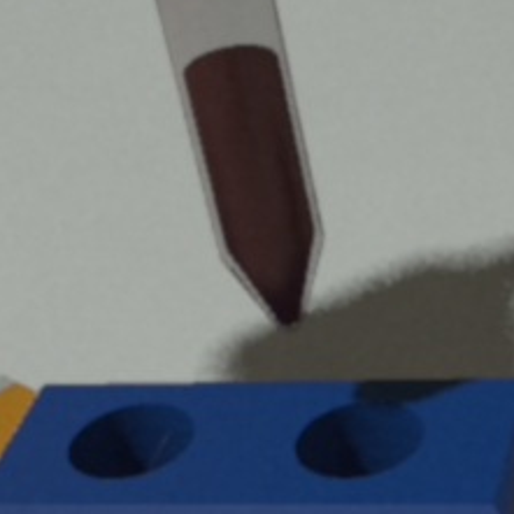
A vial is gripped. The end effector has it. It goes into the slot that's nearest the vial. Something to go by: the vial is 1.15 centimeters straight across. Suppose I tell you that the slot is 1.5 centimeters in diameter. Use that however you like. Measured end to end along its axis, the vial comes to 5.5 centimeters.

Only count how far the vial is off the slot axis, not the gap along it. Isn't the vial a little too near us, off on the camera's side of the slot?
No
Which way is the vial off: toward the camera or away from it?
Away from the camera, 6.5 mm.
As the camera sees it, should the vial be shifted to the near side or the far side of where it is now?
the near side
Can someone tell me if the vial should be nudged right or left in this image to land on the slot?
It should be nudged right.
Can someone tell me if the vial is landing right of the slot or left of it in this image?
It's landing left of it.
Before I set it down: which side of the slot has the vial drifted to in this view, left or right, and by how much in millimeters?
Left, 4.8 millimeters
